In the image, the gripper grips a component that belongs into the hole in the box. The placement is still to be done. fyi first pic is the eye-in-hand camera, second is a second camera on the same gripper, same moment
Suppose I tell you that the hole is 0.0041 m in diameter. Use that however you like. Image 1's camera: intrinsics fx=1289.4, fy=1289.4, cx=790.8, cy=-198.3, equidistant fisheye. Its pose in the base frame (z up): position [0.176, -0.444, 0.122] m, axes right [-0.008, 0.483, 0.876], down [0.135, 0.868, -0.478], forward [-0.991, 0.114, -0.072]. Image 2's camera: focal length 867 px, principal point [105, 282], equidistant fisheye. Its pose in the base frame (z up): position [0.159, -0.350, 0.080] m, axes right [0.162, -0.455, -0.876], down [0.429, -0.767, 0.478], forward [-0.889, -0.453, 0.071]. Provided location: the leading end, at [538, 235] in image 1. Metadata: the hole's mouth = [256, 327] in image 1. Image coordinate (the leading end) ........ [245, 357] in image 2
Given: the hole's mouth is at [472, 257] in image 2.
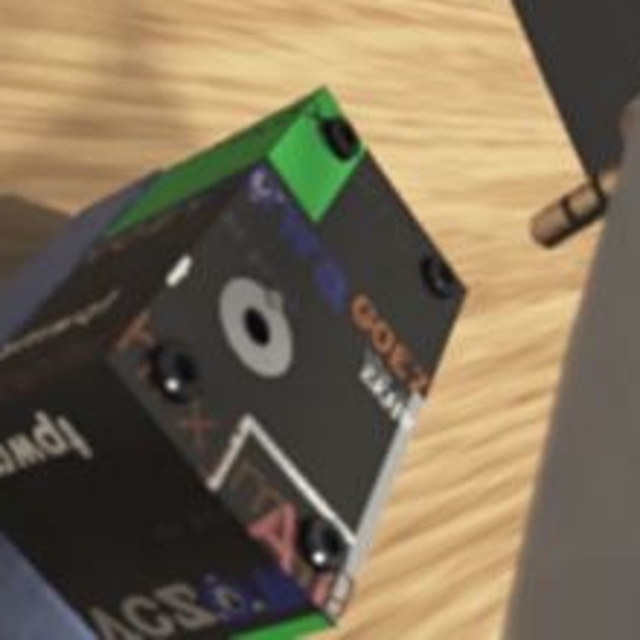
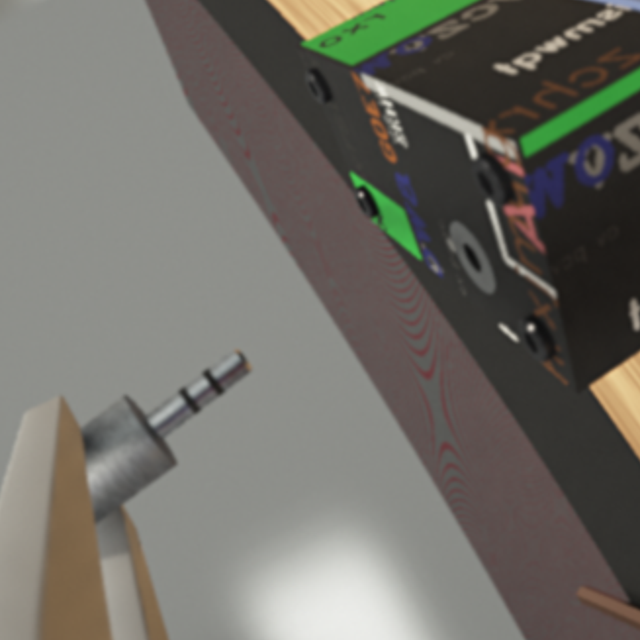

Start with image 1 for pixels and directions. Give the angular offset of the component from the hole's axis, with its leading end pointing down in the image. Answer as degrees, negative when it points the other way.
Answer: 6
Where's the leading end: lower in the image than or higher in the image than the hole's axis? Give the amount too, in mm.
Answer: lower, 3.0 mm
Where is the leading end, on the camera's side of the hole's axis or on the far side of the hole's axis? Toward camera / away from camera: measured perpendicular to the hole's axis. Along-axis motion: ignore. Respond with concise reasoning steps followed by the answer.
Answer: Image 1: leading end at [538, 235], hole at [256, 327]
Image 2: leading end at [245, 357], hole at [472, 257]
Let g be the gap along the axis, d the offset away from image 1's camera, and s the offset downward in image 1
s ≈ 3.0 mm
In image 1 it looks 25.8 mm out along the axis: 0.81 g + 0.59 d - 0.01 s = 25.8
In image 2 it looks -3.0 mm across the axis (down is positive): -0.82 d - 0.57 s = -3.0
Solving: g = 30.7 mm, d = 1.6 mm
=> far side
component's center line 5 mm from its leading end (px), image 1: [580, 208]
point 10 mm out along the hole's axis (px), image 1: [334, 292]
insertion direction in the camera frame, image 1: [-0.88, 0.48, 0.07]
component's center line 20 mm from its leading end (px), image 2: [111, 459]
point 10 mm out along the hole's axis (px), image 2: [405, 296]
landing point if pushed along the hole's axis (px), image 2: [463, 234]
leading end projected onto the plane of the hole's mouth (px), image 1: [278, 351]
